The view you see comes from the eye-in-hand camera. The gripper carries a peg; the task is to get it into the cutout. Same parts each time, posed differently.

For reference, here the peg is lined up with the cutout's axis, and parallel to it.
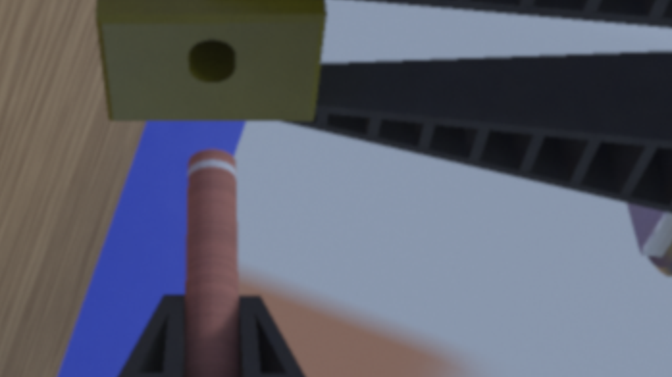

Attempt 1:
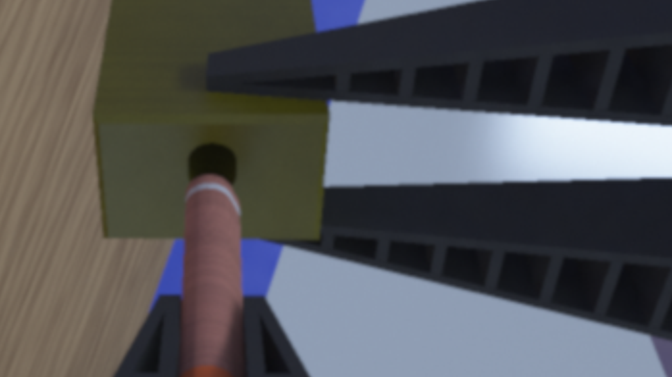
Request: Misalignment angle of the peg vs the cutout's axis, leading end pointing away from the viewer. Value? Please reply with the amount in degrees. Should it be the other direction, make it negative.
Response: +2.8
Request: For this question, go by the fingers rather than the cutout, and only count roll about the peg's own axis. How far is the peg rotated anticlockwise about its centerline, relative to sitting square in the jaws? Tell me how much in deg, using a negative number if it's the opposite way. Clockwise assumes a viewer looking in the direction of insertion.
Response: +24.7
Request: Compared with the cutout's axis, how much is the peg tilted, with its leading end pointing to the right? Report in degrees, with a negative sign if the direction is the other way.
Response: +0.2
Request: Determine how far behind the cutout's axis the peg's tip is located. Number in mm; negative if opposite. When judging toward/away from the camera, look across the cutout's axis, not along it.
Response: +2.3
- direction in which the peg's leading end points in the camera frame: [0.03, -0.56, 0.83]

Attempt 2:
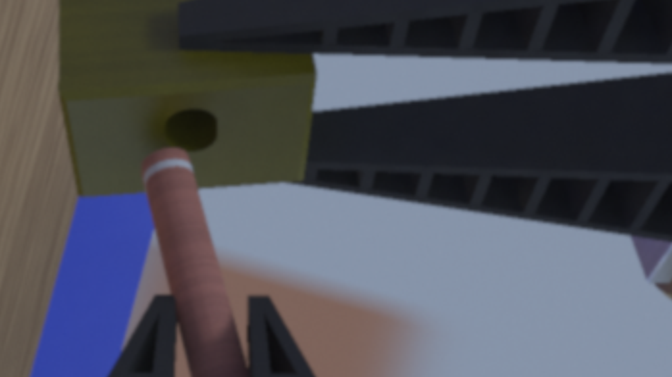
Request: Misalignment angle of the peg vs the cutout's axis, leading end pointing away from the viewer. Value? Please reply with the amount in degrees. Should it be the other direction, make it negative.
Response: -2.3
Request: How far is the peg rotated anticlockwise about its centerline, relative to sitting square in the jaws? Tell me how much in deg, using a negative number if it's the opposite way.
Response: -0.4
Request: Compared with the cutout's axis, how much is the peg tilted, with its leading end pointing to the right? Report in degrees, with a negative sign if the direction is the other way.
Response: -8.5
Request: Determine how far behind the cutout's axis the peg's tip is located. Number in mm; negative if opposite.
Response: +5.0
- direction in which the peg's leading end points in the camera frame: [-0.22, -0.78, 0.58]

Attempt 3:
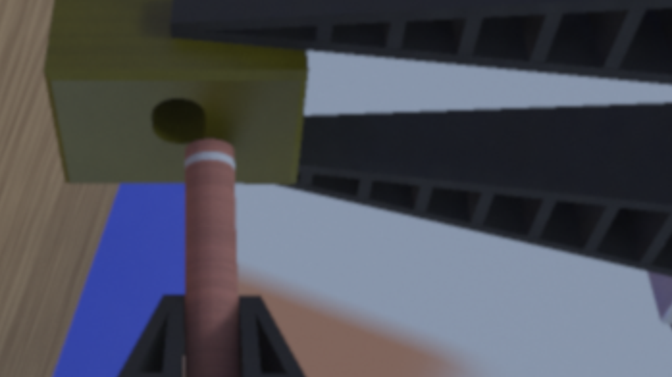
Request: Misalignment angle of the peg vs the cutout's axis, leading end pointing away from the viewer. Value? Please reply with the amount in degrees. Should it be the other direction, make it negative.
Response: -9.0
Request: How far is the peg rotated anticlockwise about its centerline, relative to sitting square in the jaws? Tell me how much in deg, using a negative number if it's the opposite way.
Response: -0.1
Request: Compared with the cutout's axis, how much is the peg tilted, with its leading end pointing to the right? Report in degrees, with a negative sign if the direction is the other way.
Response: -1.1
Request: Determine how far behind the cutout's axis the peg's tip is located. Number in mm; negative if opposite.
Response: +6.3
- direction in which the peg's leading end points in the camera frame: [0.00, -0.86, 0.51]

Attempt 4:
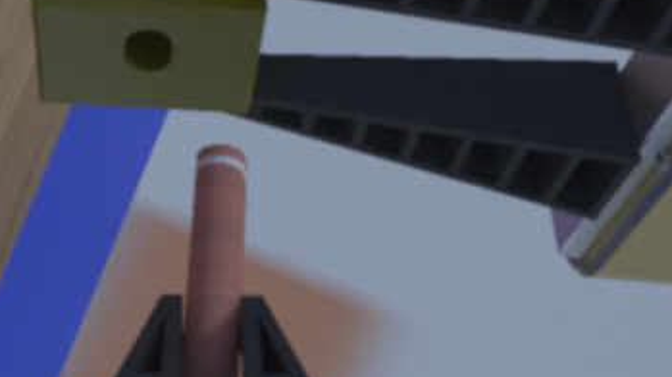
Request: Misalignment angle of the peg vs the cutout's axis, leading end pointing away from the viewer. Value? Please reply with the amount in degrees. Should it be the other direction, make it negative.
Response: -1.5
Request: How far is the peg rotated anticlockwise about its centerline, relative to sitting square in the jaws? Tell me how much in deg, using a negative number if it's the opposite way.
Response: +8.9
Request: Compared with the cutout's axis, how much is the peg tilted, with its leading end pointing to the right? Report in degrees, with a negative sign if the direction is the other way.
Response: +2.7
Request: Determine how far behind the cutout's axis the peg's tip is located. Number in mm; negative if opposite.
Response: +0.2
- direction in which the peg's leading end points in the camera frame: [0.07, -0.82, 0.57]

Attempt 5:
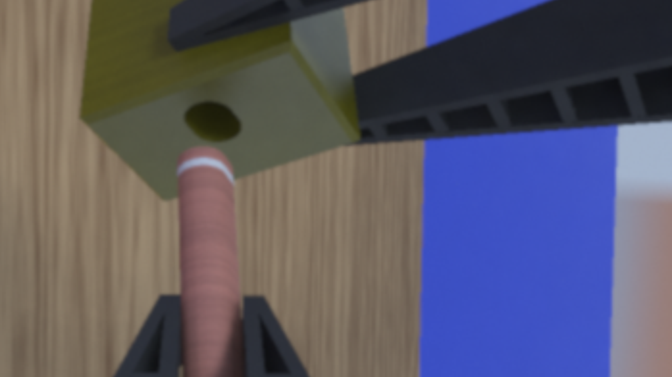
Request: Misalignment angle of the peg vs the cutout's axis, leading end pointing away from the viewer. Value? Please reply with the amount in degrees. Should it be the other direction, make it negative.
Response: -1.6
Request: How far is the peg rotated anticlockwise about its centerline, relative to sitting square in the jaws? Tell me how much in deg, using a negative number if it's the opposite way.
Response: +22.6
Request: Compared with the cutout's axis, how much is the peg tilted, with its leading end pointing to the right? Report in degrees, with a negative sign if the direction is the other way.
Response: -1.8
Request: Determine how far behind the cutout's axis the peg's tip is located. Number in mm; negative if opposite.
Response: -0.6
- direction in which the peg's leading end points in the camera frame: [-0.02, -0.80, 0.61]

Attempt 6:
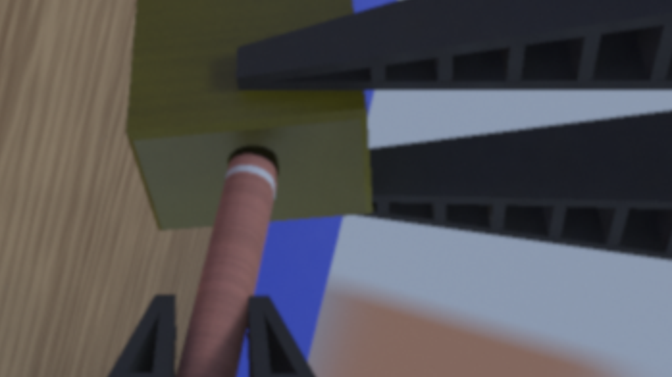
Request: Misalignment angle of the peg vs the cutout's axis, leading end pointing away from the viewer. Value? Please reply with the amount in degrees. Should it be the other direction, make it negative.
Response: +1.9
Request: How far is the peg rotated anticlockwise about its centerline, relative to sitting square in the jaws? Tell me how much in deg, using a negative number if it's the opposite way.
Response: +4.4
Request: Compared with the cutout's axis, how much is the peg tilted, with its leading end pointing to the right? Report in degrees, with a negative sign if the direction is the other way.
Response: +11.3
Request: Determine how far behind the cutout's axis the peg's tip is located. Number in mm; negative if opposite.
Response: -4.6
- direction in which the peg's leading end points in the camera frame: [0.22, -0.72, 0.66]

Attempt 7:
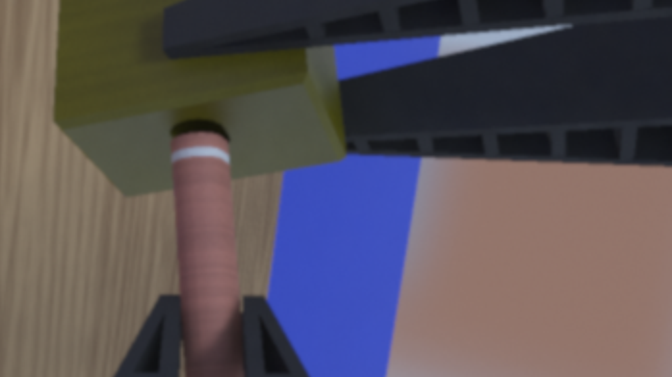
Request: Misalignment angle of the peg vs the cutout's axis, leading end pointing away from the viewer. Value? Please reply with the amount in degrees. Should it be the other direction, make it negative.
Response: -11.5
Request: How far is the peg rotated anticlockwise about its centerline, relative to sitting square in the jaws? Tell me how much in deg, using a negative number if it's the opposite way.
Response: +19.3
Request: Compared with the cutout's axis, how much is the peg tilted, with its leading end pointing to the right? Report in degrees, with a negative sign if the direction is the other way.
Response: -2.1
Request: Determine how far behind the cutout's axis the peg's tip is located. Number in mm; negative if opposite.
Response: 0.0
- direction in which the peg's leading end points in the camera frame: [-0.06, -0.95, 0.30]
